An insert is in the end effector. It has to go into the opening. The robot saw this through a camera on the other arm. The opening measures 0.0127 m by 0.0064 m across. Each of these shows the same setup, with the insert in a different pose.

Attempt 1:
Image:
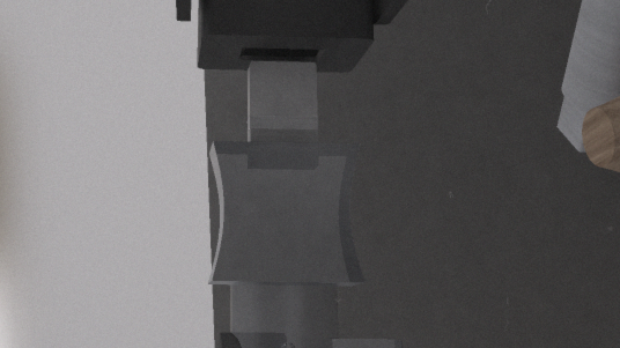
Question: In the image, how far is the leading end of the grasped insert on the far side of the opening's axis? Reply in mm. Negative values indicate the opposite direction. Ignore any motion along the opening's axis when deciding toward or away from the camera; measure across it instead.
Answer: 0.0

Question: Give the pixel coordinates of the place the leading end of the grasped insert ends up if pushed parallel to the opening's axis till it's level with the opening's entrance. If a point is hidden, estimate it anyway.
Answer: (281,54)

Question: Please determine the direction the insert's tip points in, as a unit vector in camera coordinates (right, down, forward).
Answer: [0.01, -0.95, 0.30]

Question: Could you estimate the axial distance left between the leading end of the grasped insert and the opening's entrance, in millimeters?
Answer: 1.8 mm

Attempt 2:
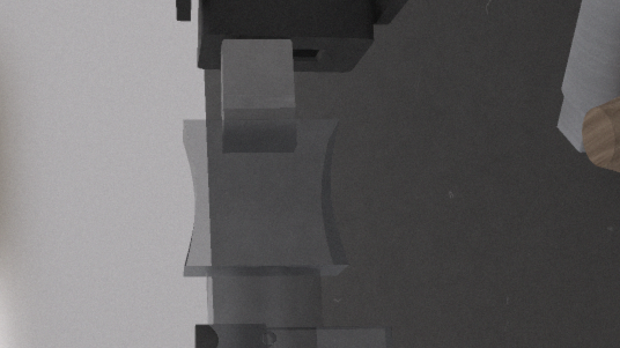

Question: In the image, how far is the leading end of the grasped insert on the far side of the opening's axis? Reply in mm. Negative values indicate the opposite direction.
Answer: -8.9

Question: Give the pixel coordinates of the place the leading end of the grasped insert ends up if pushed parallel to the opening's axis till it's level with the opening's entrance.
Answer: (255,39)

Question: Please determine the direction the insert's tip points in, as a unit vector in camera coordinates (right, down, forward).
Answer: [-0.02, -0.93, 0.37]

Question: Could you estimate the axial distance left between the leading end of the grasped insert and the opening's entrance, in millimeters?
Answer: 0.7 mm

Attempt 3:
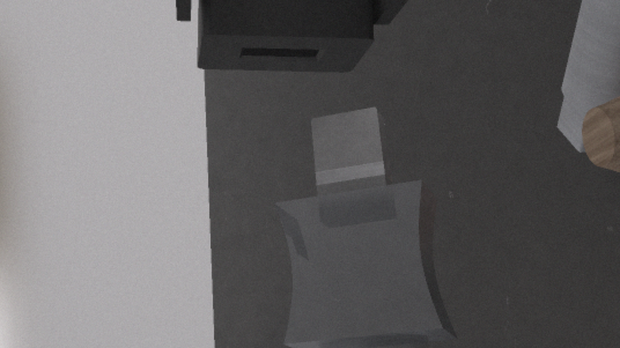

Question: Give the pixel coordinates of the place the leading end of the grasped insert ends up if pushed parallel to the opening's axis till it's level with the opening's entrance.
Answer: (345,53)

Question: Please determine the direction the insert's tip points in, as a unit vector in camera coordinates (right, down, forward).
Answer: [-0.04, -0.89, 0.45]

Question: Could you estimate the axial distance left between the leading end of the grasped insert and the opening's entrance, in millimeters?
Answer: 10.9 mm

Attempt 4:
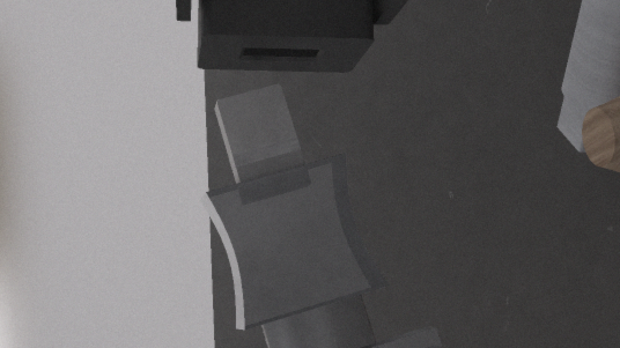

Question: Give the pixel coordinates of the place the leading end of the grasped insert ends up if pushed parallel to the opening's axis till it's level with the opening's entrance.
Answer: (246,54)

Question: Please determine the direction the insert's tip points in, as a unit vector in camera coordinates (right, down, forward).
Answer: [-0.28, -0.93, 0.25]

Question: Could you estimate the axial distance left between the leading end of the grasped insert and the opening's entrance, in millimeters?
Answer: 6.9 mm

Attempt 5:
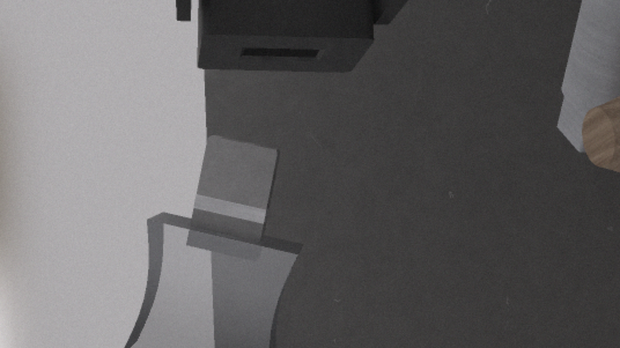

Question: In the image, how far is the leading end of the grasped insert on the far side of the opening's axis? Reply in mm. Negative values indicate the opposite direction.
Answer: -7.8

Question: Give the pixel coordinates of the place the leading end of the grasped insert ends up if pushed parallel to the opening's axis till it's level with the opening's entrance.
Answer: (244,41)

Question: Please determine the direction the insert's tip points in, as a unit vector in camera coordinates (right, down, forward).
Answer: [0.20, -0.98, 0.06]

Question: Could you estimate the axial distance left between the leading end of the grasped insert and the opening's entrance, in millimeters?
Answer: 16.5 mm
